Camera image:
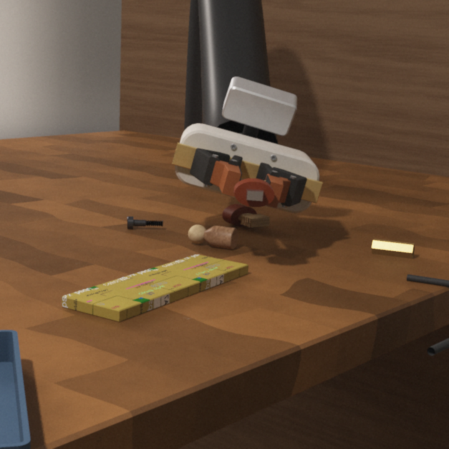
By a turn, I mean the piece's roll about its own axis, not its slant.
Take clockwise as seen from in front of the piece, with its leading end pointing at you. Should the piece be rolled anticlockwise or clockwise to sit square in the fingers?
clockwise

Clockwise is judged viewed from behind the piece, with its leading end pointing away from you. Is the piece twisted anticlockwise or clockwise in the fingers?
clockwise

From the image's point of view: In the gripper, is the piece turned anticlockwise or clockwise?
anticlockwise

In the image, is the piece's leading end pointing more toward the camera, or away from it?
toward
